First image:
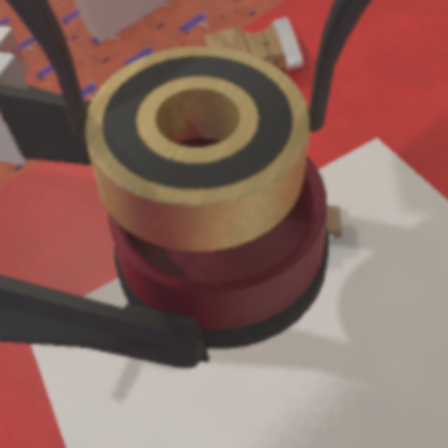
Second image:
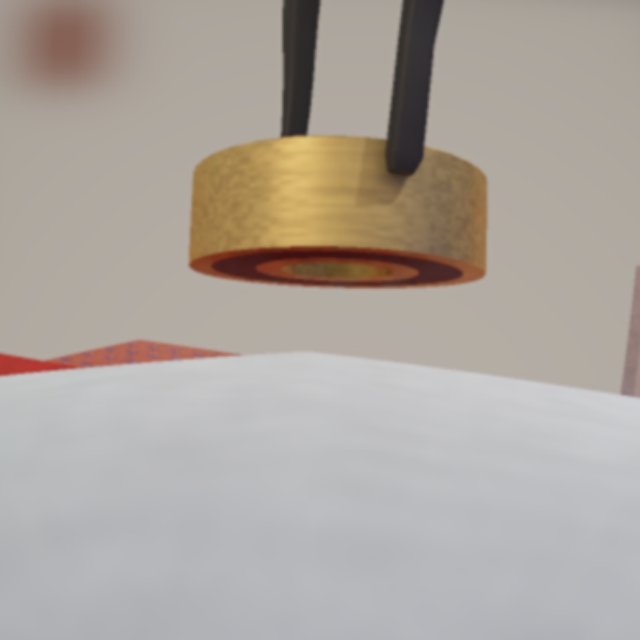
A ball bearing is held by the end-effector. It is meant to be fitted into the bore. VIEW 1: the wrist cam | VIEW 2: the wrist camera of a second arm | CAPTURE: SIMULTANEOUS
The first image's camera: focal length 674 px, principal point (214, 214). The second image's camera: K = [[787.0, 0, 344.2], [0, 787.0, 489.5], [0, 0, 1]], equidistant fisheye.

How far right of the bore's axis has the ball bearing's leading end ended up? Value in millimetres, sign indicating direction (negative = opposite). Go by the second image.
4.1
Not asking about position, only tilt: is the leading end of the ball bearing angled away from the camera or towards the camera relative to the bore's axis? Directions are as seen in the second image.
Towards
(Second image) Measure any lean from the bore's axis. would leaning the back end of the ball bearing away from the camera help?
no
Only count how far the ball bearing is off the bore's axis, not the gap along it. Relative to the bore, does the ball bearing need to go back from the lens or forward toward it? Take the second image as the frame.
Back from the lens, 1.2 mm.
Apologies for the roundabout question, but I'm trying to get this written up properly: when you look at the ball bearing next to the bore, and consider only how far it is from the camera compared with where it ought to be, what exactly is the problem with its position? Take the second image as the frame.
It's too close to the camera
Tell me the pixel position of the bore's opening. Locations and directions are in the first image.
(216, 199)
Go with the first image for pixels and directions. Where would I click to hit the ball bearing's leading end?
(199, 165)
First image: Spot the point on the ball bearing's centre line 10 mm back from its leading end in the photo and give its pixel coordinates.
(198, 132)
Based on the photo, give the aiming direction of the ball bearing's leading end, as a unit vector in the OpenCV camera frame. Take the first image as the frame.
[0.01, 0.61, 0.79]
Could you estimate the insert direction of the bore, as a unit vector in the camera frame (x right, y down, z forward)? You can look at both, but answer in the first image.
[0.07, 0.62, 0.78]
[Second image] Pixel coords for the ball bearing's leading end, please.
(337, 270)
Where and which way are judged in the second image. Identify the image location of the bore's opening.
(306, 371)
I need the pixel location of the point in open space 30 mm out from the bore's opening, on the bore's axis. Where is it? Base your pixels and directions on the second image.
(313, 174)
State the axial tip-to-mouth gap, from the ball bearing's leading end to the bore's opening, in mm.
15.2 mm
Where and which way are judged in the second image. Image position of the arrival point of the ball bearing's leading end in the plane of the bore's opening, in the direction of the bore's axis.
(333, 373)
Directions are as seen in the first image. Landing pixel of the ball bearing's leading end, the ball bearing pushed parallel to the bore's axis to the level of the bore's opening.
(205, 210)
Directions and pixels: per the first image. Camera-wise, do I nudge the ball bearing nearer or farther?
farther
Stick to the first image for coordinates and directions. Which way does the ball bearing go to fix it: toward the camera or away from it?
Away from the camera, 3.2 mm.
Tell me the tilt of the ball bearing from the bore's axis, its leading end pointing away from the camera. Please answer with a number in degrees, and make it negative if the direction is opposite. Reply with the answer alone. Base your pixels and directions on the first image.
1
